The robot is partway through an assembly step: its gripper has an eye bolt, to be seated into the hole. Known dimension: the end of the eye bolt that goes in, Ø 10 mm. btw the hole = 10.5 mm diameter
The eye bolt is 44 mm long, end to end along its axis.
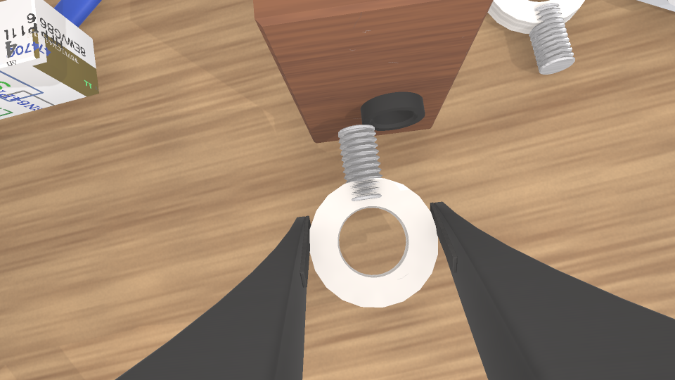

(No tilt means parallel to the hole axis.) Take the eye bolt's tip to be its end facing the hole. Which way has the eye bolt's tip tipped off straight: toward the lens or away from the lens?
Toward the lens, by 3.4°.

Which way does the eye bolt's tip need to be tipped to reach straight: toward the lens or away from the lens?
Away from the lens, by 3.4°.

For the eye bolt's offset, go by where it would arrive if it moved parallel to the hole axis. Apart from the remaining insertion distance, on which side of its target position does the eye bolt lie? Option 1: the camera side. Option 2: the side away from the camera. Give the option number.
2

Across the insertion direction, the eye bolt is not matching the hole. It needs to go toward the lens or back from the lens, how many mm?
Toward the lens, 2 mm.

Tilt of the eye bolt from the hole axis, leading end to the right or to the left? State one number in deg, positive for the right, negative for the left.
-1.3

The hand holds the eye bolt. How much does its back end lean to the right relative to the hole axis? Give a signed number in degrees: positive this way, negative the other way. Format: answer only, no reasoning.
+1.3
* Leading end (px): x=356, y=130
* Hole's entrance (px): x=393, y=119
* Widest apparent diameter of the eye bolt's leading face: 37 px
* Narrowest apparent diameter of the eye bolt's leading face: 10 px
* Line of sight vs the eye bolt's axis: 74.4°
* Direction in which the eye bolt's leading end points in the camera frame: [-0.14, -0.98, 0.12]

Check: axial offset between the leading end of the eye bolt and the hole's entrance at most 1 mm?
Yes
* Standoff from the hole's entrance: 0 mm
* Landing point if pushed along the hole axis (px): x=356, y=128
